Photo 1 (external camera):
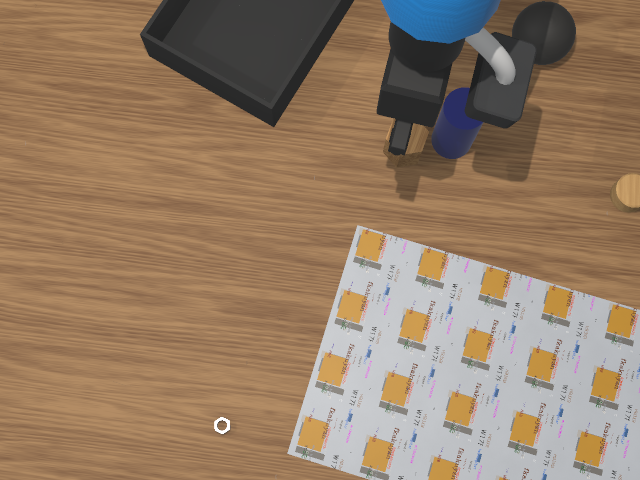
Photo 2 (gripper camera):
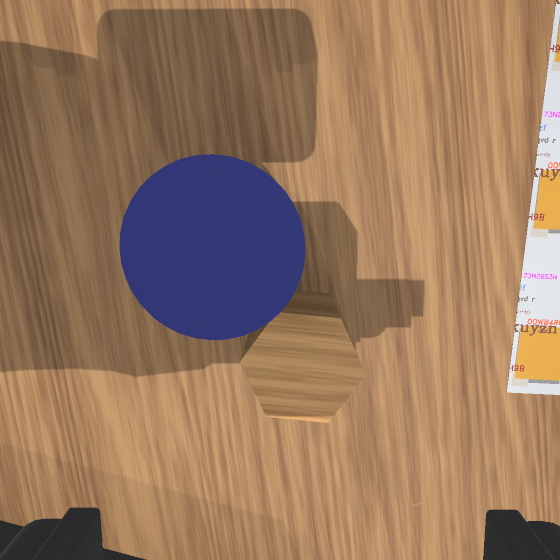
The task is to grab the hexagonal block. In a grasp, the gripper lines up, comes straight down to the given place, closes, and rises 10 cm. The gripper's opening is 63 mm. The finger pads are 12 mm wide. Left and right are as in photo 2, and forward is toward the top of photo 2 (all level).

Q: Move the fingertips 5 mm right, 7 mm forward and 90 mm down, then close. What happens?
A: It's held firmly, and lifts cleanly.

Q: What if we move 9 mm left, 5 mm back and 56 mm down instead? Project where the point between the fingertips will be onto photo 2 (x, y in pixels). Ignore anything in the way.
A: [260, 424]

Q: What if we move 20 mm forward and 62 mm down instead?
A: [291, 331]

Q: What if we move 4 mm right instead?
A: [317, 548]
